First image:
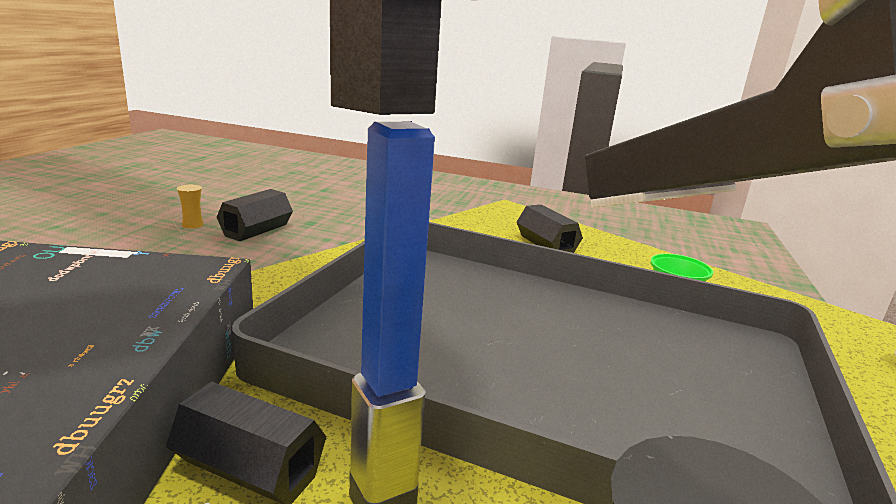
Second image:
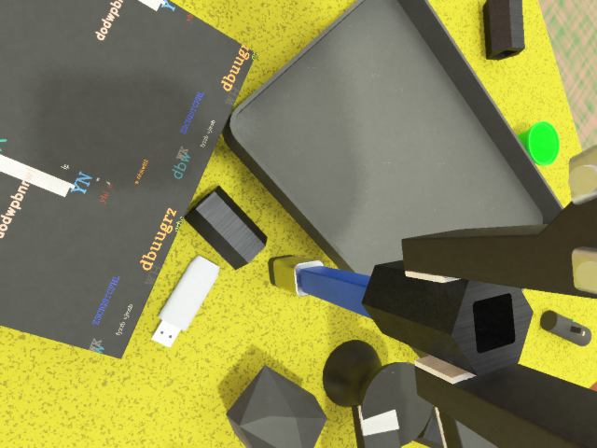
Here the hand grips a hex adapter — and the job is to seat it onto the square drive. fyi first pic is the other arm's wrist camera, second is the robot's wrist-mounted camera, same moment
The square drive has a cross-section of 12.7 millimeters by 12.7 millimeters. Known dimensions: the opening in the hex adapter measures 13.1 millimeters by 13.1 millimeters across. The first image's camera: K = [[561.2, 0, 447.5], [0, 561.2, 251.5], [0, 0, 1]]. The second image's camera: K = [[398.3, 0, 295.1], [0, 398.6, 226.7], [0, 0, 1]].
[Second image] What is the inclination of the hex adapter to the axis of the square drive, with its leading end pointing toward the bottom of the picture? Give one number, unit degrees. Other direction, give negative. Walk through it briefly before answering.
Leading end at [394, 295]
30 mm back along its center line: [458, 312]
If it were straight, that would be at [459, 312]
The difference has a component of 0.5 px toward the bottom of the picture
At about 3.58 px/mm, that's 0.5 / 3.58 = 0.1 mm
Its rear end leans asin(0.1 / 30) = 0° that way
=> 0
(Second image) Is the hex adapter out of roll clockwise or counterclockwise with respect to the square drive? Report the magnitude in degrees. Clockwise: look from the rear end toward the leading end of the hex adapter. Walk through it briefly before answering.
Across its leading end, its midline runs from [391, 261] to [398, 329]
Matched to the square drive, that would run from [391, 261] to [398, 329]
So it's rolled about 0°
=> 0°
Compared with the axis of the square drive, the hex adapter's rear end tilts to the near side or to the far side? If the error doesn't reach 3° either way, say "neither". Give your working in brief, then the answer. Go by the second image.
If it were straight, the hex adapter would be seen about 37° from end-on
It's seen about 36° from end-on
Its rear end leans 37 - 36 = 1° to the near side, so its leading end points to the far side
=> neither
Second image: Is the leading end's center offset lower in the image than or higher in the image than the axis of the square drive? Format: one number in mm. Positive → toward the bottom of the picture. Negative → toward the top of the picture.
-2.7
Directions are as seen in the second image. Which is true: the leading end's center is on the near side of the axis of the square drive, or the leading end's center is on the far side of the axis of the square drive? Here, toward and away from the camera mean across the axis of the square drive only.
near side
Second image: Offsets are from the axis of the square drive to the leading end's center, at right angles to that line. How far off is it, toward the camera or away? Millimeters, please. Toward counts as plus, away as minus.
+3.9 mm
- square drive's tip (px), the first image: [401, 124]
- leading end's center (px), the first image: [385, 105]
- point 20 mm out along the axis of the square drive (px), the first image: [405, 36]
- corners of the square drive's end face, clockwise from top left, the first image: [372, 121], [410, 120], [430, 128], [390, 129]
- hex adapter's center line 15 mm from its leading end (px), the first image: [387, 39]
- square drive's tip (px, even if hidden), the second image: [395, 303]
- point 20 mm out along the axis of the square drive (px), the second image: [433, 314]
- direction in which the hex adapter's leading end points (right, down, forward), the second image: [-0.36, 0.00, 0.93]
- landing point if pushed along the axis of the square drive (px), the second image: [388, 293]
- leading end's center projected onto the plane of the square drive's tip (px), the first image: [385, 121]
